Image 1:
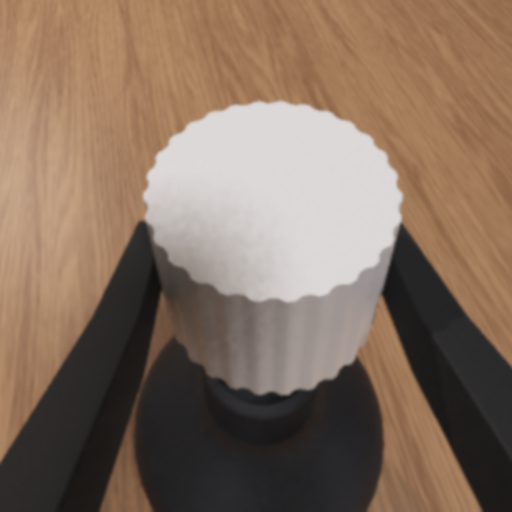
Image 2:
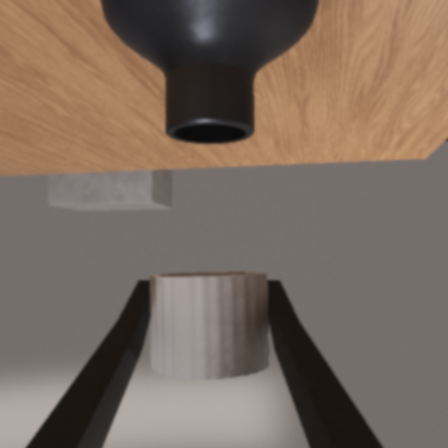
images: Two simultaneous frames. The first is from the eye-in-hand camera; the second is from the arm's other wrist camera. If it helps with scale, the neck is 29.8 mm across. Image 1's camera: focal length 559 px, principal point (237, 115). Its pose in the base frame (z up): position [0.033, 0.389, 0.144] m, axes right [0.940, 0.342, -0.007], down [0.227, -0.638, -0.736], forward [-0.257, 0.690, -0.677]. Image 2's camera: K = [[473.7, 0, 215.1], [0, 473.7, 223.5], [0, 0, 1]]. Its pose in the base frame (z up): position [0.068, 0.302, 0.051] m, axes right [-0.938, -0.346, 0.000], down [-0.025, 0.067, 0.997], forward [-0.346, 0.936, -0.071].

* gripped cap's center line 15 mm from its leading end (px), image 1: (270, 236)
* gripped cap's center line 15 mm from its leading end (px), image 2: (209, 323)
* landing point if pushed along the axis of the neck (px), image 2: (208, 126)
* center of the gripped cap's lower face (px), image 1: (270, 287)
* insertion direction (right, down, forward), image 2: [0.00, -1.00, 0.07]
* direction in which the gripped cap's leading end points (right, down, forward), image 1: [0.03, 0.74, 0.67]
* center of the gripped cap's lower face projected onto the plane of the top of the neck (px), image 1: (263, 393)
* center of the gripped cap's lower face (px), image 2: (208, 274)
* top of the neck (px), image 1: (261, 352)
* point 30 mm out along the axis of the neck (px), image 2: (209, 224)
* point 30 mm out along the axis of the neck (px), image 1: (264, 286)
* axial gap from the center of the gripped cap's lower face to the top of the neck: 46 mm
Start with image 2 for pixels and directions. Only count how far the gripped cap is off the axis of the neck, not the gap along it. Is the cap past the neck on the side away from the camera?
No
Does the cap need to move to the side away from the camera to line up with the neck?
Yes
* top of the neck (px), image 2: (209, 134)
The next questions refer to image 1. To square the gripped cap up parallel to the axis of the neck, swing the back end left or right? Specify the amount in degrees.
1.4° right
